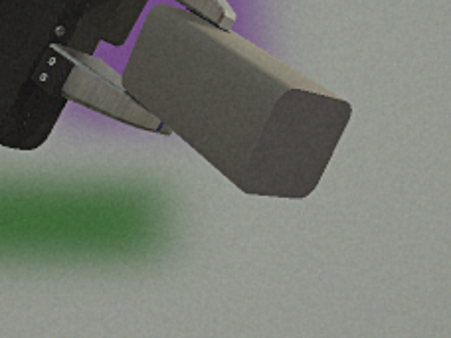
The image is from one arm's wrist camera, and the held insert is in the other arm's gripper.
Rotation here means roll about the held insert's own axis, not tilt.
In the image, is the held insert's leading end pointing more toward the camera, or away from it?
toward
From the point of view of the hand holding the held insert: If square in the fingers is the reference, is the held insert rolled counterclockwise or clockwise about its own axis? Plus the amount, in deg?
clockwise, 7.5°
